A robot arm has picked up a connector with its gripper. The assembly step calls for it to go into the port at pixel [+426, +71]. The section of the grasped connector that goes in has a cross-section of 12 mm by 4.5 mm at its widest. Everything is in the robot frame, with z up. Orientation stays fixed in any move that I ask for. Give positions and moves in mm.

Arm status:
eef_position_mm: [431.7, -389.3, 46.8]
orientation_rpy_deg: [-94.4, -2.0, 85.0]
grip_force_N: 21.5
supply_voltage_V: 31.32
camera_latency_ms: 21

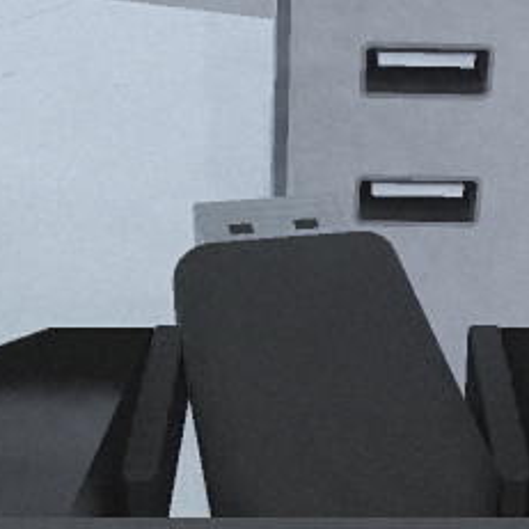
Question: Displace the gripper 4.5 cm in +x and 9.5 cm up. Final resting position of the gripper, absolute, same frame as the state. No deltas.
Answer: [476.7, -389.3, 141.8]

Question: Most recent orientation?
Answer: [-94.4, -2.0, 85.0]
